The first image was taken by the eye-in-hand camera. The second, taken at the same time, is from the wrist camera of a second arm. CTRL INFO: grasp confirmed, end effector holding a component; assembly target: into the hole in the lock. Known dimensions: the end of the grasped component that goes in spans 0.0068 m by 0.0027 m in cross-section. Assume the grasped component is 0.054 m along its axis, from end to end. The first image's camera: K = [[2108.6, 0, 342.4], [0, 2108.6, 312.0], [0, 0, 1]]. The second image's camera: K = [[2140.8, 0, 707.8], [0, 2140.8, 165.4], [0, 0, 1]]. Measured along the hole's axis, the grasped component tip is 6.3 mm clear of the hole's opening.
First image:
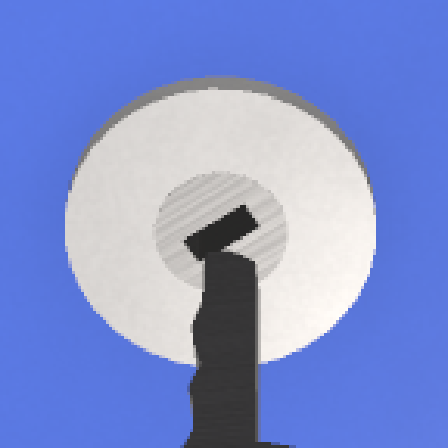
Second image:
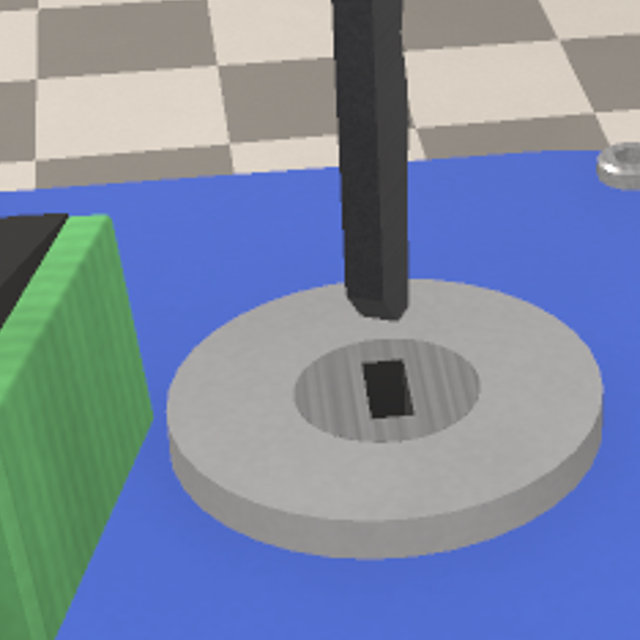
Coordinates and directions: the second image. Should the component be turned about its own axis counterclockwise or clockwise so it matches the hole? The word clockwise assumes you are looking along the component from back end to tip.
Counterclockwise
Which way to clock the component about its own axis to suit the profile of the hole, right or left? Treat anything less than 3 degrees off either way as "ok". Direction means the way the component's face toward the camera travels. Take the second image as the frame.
Right
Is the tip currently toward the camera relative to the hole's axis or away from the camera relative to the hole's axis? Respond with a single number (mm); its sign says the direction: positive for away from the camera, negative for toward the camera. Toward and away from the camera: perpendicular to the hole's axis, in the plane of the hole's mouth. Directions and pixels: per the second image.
0
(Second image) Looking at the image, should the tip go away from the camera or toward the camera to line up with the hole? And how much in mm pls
0 mm
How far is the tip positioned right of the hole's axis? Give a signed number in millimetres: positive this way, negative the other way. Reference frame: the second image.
0
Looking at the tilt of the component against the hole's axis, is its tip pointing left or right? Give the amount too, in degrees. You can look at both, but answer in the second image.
0.0 degrees
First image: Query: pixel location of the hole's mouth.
(221, 233)
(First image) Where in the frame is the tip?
(220, 263)
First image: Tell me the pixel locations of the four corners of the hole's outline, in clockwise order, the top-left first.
(181, 240), (243, 203), (260, 226), (199, 263)
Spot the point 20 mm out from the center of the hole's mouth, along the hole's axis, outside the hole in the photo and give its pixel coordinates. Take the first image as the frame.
(218, 336)
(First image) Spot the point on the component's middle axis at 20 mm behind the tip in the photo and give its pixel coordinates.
(217, 373)
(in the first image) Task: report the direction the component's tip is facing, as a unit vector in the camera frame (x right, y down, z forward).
[-0.04, -0.48, 0.87]
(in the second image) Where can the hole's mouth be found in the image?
(387, 388)
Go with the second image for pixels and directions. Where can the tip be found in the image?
(384, 311)
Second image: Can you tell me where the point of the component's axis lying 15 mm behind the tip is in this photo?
(377, 113)
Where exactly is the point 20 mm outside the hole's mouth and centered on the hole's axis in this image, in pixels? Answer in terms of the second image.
(377, 132)
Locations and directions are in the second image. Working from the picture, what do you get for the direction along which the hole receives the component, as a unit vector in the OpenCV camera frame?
[-0.04, 0.88, 0.47]
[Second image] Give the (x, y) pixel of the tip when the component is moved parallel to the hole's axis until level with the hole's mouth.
(387, 389)
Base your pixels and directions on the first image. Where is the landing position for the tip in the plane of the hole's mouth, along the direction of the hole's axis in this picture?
(221, 233)
